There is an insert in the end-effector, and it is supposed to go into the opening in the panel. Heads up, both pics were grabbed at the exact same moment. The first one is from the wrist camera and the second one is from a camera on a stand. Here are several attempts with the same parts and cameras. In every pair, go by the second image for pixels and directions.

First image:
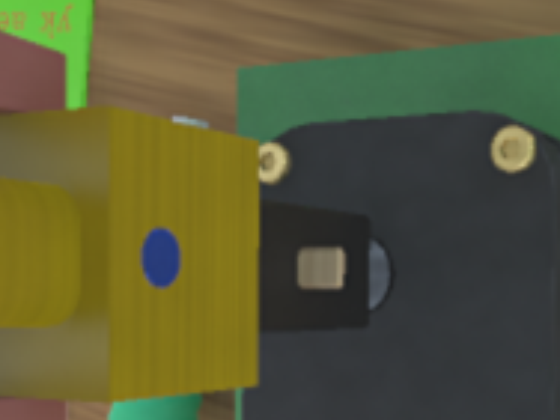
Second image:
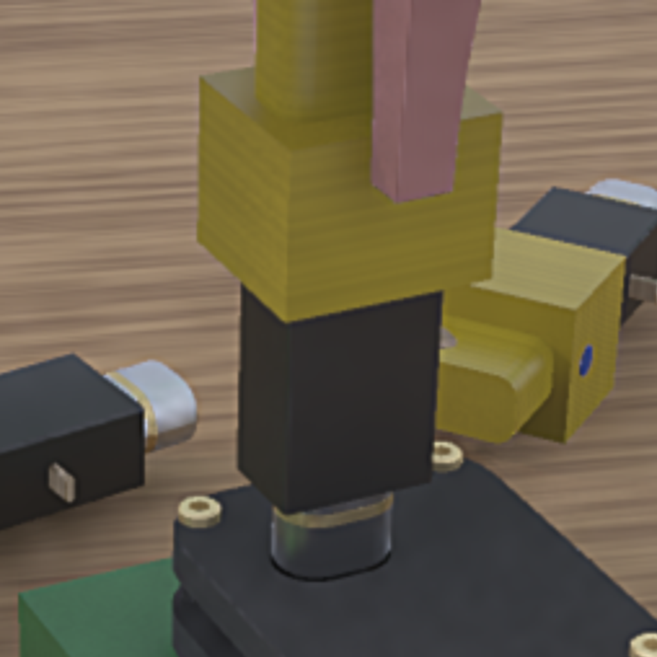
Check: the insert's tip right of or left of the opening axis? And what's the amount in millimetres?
0 mm
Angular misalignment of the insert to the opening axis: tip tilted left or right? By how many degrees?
0°
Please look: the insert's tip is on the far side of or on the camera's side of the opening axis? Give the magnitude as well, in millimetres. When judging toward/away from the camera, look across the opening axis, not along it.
0 mm

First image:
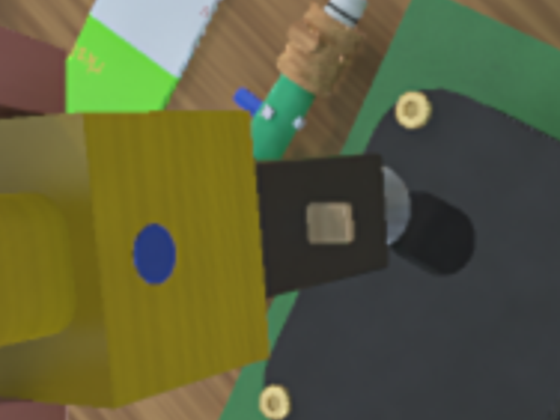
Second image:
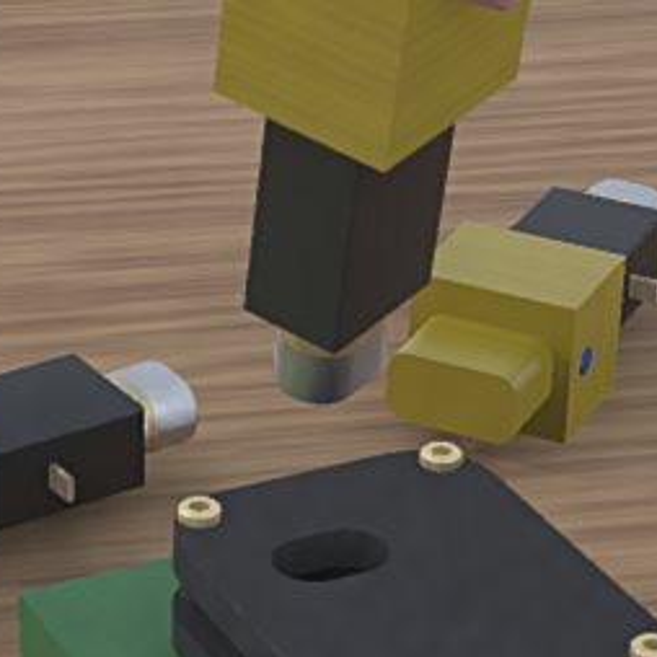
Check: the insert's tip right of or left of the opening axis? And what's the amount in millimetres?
1 mm left
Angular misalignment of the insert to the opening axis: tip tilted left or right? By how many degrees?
5° left
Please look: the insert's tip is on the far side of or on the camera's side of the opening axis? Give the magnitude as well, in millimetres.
2 mm to the far side

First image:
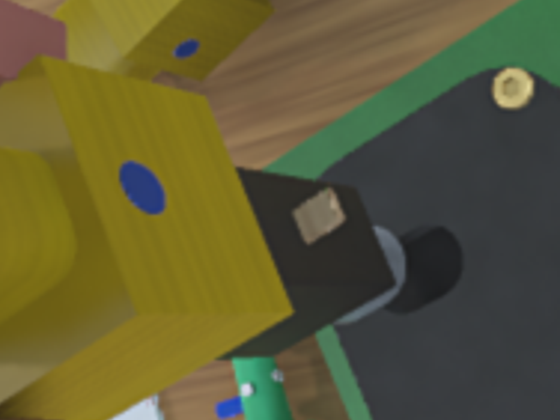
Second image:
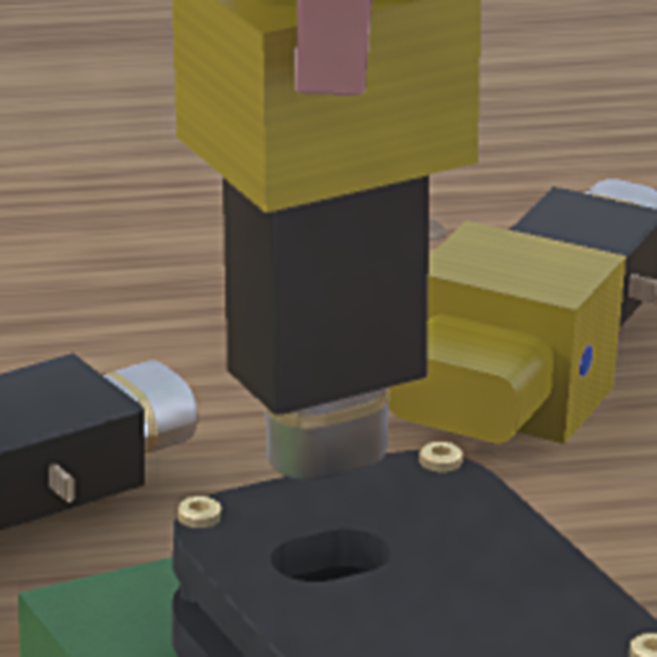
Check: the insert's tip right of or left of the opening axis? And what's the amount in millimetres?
1 mm left
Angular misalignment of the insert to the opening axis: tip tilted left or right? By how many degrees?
2° right
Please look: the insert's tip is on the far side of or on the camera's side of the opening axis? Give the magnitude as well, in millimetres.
1 mm to the camera's side
